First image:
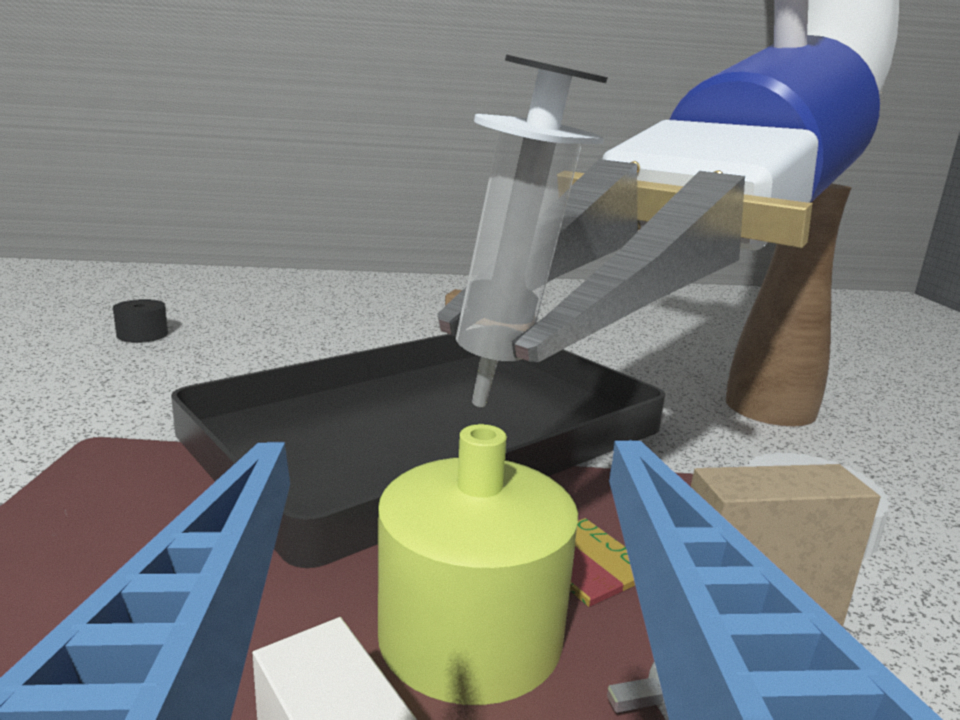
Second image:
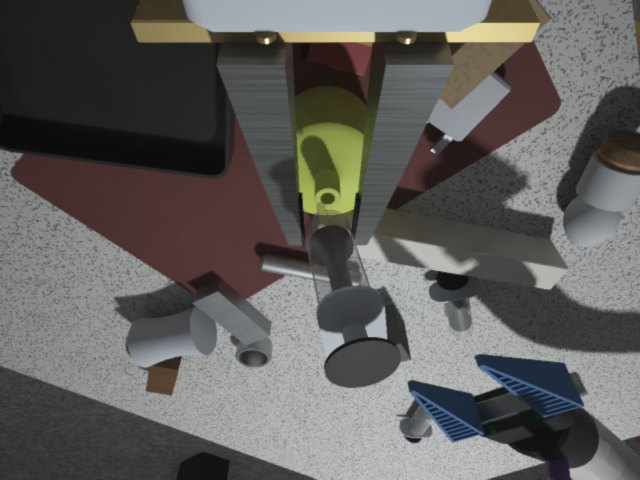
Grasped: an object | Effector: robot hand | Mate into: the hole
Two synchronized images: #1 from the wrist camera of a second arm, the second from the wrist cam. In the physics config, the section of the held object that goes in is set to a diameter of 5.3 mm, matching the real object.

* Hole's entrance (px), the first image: [483, 434]
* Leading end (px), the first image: [478, 403]
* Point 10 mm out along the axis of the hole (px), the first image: [485, 404]
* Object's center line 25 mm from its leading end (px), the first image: [496, 329]
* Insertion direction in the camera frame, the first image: [-0.06, 0.94, 0.35]
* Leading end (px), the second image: [320, 205]
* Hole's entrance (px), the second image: [327, 198]
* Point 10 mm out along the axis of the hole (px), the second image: [327, 210]
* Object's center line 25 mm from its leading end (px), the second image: [328, 234]
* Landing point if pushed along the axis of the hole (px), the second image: [320, 195]
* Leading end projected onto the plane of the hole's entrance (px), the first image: [477, 428]
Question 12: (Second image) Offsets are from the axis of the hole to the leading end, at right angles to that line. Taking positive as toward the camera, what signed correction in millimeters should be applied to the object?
-2.0 mm
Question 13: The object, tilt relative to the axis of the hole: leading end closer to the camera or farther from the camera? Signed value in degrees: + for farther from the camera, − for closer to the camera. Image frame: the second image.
+3
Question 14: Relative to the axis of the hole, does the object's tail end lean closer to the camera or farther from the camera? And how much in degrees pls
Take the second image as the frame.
3° closer
